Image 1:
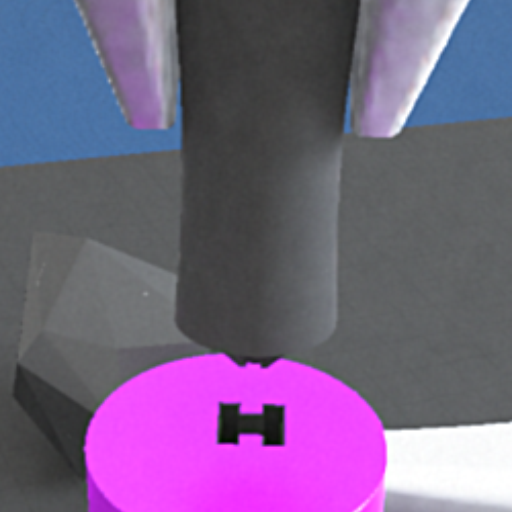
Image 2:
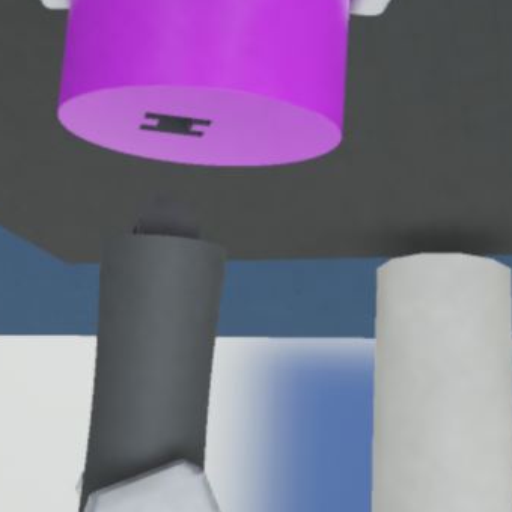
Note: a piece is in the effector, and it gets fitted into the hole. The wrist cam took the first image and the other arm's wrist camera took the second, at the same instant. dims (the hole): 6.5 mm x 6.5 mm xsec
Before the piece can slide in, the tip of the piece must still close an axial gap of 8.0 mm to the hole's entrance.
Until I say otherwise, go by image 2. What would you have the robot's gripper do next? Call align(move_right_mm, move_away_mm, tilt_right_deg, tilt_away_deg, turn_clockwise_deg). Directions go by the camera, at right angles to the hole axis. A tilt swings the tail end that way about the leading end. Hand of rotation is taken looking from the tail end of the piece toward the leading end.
align(0.0, 0.0, 0, 0, 0)

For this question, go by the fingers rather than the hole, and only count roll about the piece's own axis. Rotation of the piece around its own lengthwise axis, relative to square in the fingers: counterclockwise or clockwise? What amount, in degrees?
0 deg
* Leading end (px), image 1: (253, 360)
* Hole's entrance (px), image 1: (251, 423)
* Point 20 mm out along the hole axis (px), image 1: (257, 255)
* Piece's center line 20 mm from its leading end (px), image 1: (260, 177)
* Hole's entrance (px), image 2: (174, 125)
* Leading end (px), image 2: (168, 199)
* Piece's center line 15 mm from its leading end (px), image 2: (155, 343)
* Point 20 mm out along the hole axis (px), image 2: (158, 313)
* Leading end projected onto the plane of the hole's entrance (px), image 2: (174, 125)
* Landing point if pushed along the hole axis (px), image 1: (251, 423)
